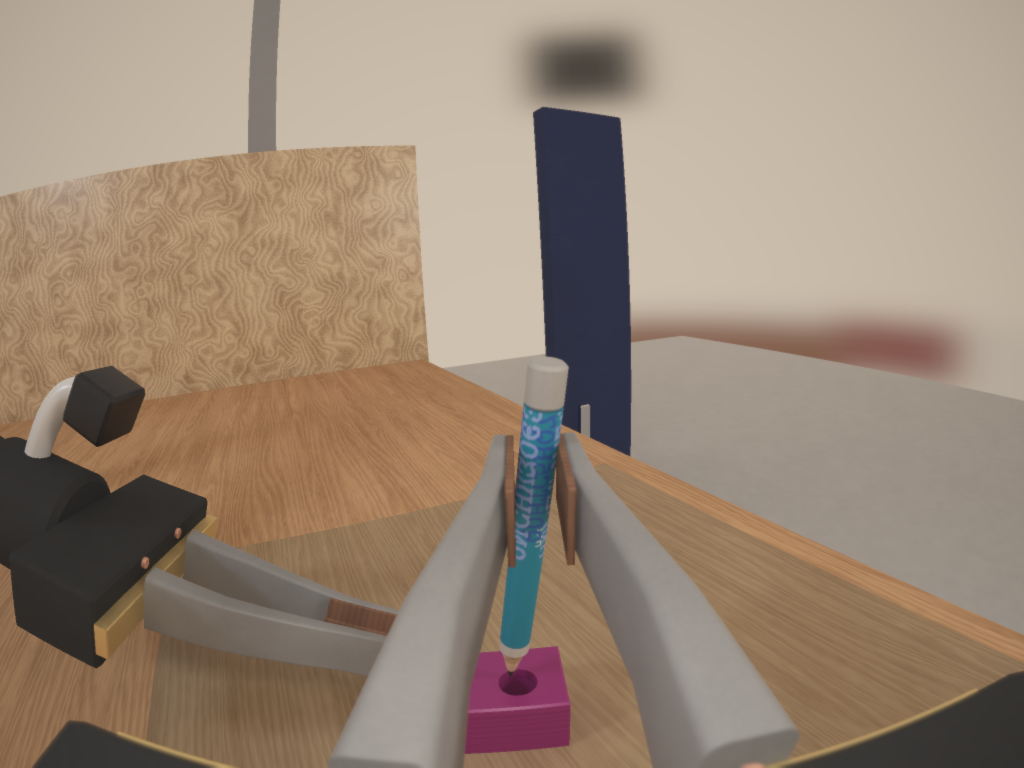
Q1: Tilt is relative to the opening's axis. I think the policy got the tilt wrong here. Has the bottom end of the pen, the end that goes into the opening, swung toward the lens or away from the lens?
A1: away
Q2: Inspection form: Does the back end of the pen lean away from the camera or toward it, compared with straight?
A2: The back end leans 7° toward the camera.
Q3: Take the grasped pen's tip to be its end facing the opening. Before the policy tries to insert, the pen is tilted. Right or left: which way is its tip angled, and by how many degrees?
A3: Left, 7 degrees
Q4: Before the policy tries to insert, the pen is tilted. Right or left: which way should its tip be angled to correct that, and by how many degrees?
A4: Right, 7 degrees
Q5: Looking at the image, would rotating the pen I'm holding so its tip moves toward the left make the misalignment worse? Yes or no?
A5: Yes
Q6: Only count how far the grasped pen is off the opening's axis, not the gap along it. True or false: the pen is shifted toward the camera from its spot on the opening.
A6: False
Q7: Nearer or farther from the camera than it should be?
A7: farther
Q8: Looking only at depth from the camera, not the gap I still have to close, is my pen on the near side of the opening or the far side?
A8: It's on the far side.
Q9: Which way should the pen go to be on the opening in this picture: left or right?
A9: right
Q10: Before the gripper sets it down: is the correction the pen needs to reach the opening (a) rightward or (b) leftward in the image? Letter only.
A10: a
